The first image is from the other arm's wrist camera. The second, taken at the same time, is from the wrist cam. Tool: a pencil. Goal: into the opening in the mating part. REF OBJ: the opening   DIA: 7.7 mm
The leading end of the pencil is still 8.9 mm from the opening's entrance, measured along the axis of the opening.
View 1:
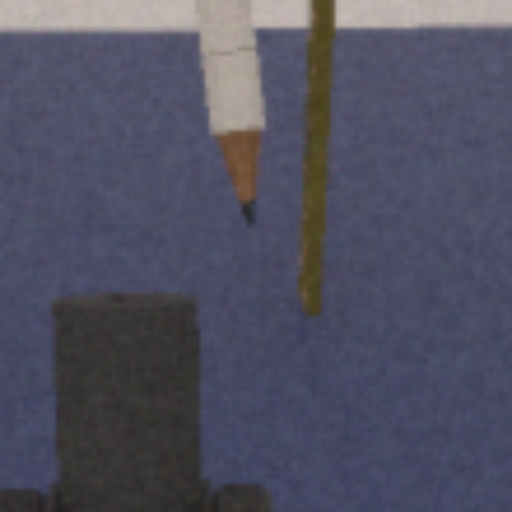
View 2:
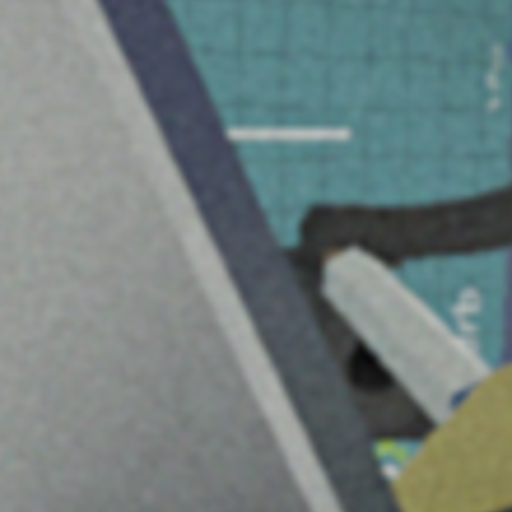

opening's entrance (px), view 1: (125, 298)
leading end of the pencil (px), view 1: (250, 224)
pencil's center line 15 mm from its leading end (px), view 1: (236, 112)
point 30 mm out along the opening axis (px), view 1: (119, 60)
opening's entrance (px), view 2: (374, 366)
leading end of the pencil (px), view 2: (326, 251)
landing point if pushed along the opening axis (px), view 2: (310, 241)
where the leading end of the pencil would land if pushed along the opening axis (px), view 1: (250, 290)
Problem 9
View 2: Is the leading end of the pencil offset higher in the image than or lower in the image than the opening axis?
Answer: higher
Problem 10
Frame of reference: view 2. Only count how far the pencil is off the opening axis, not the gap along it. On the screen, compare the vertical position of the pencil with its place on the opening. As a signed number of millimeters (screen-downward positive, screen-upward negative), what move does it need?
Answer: +17.5 mm
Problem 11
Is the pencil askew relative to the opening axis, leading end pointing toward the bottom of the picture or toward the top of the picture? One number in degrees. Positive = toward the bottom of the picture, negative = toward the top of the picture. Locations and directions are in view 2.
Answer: -6
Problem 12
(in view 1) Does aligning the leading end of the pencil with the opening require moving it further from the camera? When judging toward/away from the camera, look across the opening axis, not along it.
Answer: no
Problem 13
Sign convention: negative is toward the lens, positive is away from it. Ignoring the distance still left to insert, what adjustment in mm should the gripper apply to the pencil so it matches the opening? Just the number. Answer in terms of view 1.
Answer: -9.9
